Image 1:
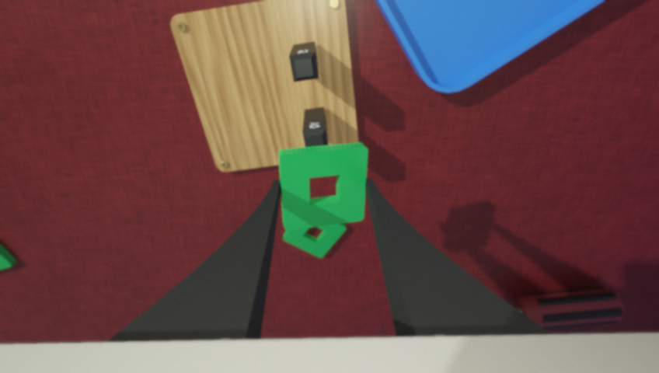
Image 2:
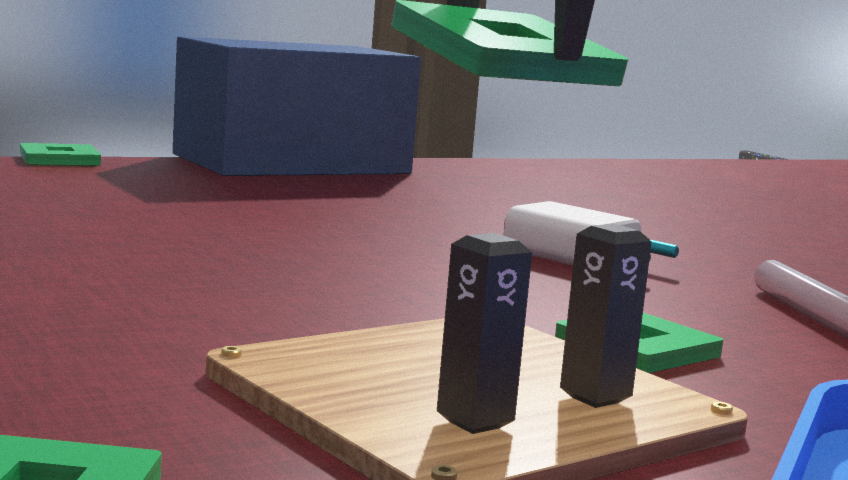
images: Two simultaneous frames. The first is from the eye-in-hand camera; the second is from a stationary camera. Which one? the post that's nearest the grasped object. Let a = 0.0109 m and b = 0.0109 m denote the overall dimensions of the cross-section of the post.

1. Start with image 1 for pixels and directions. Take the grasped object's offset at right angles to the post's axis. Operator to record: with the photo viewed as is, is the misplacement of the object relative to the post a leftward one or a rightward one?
Rightward
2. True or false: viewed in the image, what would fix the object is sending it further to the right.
False
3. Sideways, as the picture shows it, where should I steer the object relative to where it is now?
Further left
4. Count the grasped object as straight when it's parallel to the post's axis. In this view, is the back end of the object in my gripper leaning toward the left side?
No
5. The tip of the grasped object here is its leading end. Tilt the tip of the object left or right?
Right
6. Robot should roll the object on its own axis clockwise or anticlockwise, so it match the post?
anticlockwise
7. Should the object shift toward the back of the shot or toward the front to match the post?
Toward the front
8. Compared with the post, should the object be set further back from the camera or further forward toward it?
Further forward
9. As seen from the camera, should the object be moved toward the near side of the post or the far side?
near
